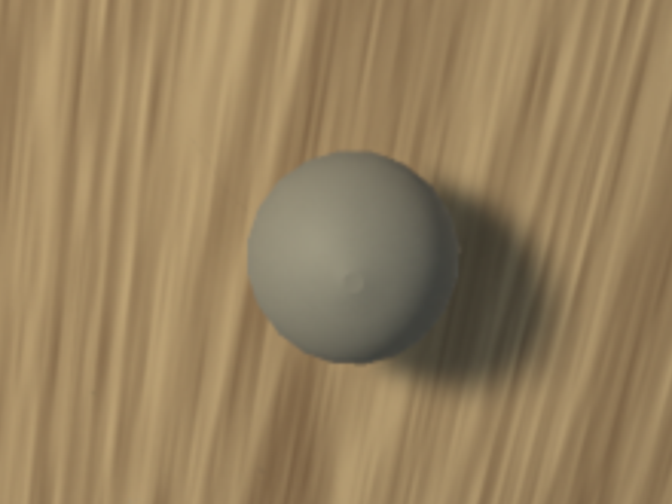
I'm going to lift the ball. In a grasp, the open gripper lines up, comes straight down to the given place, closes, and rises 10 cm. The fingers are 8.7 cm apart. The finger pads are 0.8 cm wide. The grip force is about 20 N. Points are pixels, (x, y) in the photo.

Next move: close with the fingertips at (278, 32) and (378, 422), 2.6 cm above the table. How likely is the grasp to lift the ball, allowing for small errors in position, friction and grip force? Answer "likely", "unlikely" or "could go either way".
likely
